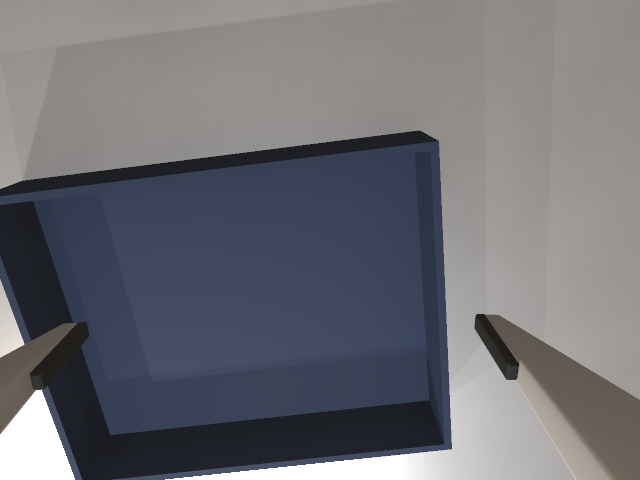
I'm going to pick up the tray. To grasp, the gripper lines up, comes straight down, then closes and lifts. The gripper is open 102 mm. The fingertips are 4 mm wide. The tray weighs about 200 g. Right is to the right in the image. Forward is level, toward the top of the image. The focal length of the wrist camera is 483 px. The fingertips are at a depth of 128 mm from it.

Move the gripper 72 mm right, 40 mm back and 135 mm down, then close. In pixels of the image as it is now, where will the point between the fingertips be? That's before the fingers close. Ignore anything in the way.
(428, 268)

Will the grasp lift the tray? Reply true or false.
true

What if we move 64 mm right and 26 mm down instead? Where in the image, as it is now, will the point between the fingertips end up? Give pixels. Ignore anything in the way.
(488, 283)

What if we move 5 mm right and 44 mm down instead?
(303, 262)

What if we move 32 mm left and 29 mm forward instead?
(147, 221)

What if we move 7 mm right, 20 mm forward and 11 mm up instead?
(307, 269)

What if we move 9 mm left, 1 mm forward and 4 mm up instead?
(245, 330)

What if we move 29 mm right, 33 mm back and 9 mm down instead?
(383, 405)
